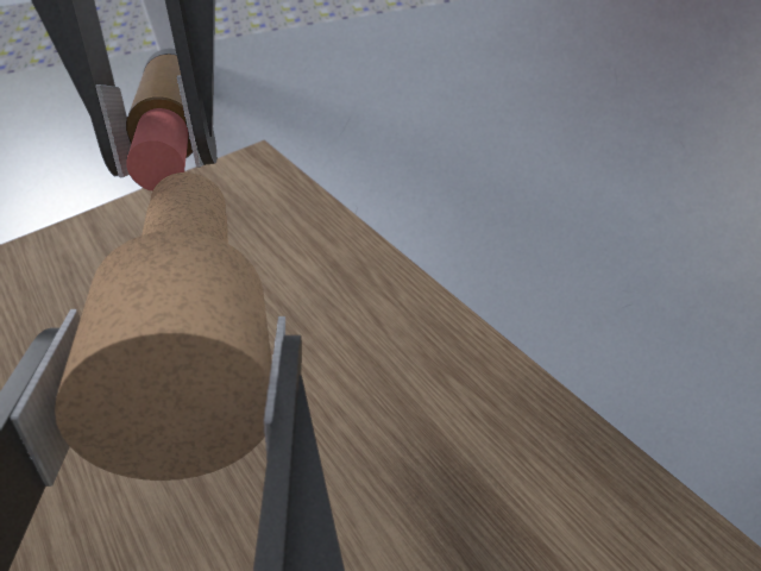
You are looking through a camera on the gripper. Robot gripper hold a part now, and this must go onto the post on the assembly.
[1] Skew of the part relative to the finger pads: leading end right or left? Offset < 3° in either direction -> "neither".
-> Left
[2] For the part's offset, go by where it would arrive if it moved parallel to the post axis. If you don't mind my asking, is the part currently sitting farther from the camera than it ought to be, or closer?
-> farther
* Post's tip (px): [156, 167]
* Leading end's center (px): [188, 205]
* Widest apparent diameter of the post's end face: 59 px
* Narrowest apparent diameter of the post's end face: 50 px
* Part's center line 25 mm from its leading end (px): [185, 250]
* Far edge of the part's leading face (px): [184, 236]
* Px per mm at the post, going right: 4.0
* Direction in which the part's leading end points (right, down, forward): [-0.23, -0.56, 0.79]
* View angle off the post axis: 23.9°
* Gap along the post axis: 0.8 mm
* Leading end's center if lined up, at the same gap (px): [155, 168]
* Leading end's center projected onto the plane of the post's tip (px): [188, 204]
